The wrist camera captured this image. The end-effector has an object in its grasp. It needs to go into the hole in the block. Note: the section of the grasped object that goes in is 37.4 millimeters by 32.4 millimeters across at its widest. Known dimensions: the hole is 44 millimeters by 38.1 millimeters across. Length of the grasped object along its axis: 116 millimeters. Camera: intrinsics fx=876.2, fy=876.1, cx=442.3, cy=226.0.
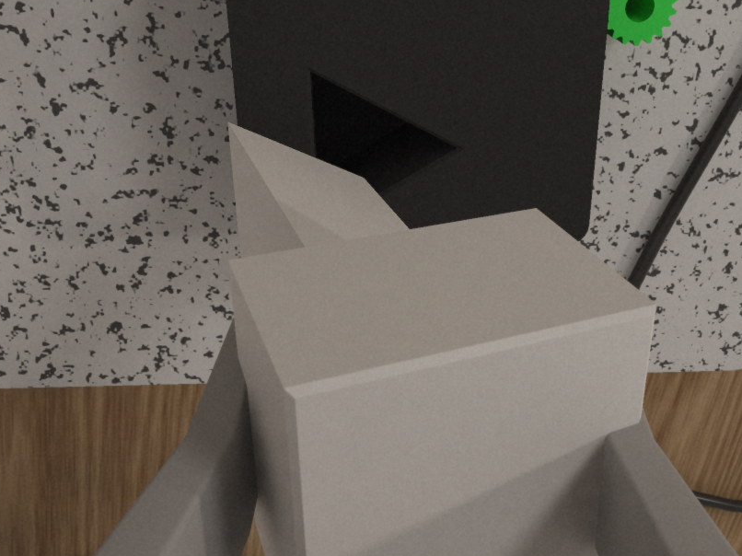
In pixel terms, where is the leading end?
(279, 189)
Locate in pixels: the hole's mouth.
(362, 152)
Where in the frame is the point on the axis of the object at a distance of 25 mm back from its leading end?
(306, 231)
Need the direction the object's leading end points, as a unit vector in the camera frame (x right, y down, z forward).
[-0.39, -0.40, 0.83]
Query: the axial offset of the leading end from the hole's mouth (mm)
18.9
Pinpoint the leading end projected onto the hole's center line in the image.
(367, 179)
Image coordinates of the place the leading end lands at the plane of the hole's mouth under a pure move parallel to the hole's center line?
(281, 162)
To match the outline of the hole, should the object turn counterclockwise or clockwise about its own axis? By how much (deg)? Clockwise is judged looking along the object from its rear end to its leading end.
0.0°
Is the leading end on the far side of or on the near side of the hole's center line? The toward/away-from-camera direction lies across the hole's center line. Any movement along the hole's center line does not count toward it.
far side
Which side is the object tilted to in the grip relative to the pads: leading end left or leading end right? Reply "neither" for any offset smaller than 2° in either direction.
left
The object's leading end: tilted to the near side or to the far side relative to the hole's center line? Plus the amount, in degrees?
0.1° to the near side
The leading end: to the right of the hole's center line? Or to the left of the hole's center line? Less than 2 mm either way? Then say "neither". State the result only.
left
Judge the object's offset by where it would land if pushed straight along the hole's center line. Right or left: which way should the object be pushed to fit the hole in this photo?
It should be pushed to the right.
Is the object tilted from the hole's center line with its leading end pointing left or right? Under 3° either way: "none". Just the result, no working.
left
